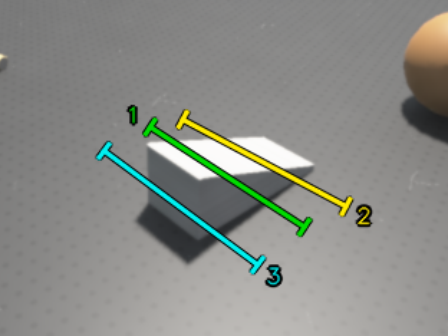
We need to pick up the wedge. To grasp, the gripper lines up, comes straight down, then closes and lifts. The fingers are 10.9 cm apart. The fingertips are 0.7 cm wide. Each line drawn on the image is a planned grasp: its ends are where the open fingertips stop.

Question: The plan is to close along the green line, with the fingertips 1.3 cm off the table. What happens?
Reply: It's held firmly, and lifts cleanly.
